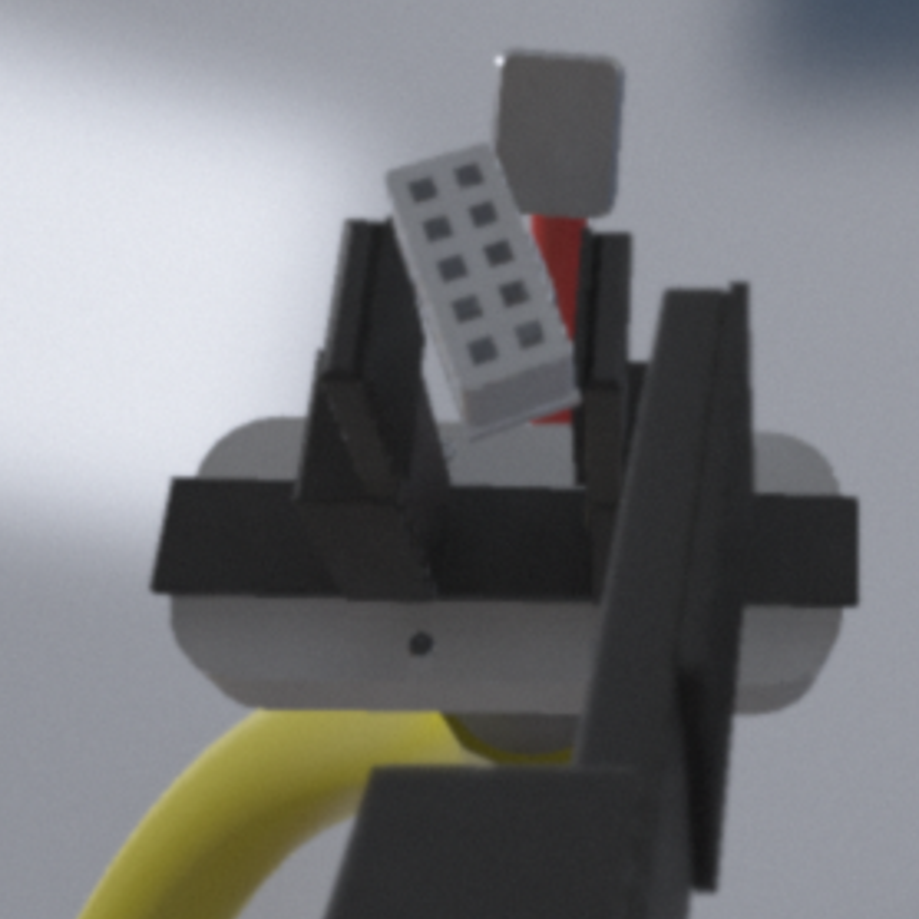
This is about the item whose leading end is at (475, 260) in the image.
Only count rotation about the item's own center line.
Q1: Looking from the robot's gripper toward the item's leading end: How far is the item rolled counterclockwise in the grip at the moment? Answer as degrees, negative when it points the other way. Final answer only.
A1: -23.6
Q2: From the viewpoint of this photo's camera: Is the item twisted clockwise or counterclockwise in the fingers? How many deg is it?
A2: Counterclockwise, 23.6 degrees
